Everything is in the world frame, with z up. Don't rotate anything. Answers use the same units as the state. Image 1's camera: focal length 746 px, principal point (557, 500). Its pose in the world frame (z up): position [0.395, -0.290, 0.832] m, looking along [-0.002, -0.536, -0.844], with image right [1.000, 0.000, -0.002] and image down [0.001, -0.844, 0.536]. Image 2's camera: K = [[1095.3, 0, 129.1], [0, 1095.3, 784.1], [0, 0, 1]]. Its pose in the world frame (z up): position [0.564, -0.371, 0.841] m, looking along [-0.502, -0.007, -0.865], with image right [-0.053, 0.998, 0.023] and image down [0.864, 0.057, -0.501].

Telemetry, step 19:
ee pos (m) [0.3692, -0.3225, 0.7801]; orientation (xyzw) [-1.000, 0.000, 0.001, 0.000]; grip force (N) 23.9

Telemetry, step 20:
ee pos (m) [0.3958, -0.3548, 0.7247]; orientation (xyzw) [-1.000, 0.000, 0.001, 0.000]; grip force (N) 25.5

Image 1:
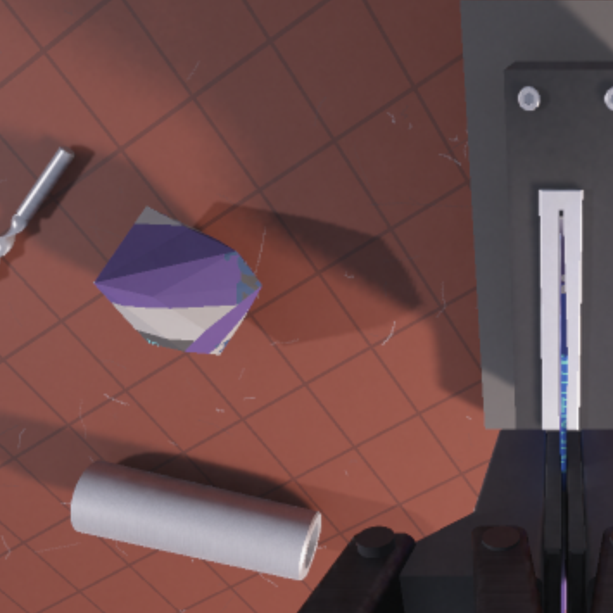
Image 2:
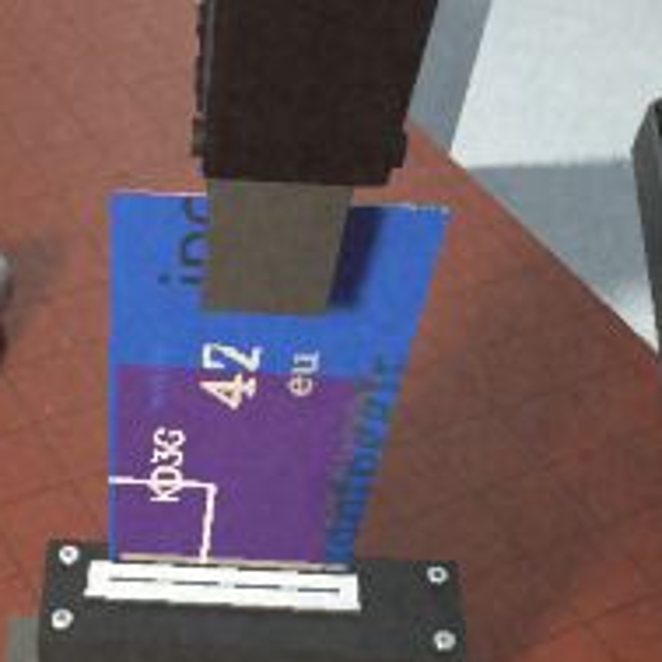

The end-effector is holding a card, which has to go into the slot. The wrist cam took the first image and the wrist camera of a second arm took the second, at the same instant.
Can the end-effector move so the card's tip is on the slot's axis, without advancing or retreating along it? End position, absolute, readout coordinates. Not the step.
[0.3957, -0.3549, 0.7247]
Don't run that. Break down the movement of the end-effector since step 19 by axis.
[0.0266, -0.0323, -0.0554]
